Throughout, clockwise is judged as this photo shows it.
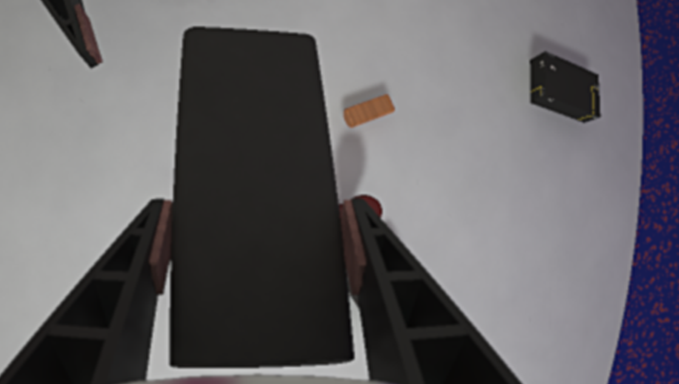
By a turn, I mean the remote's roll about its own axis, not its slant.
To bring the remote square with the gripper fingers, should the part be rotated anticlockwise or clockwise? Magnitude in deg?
Anticlockwise, 8 degrees
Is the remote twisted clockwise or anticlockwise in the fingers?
Clockwise
